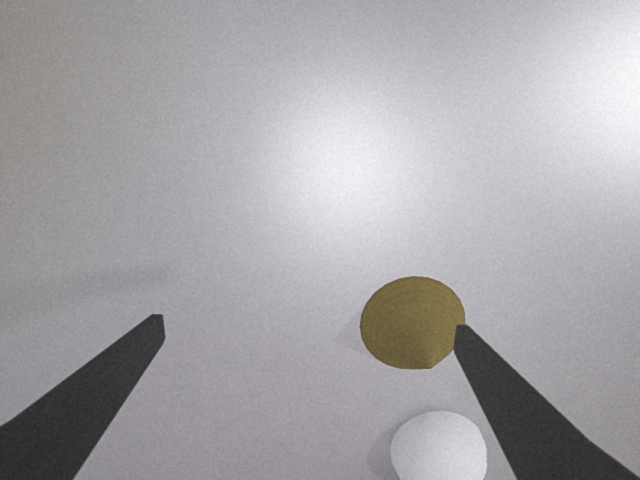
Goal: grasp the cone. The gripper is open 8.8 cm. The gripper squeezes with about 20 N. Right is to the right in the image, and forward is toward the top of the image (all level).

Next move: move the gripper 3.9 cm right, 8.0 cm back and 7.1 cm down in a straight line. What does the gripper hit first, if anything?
Nothing
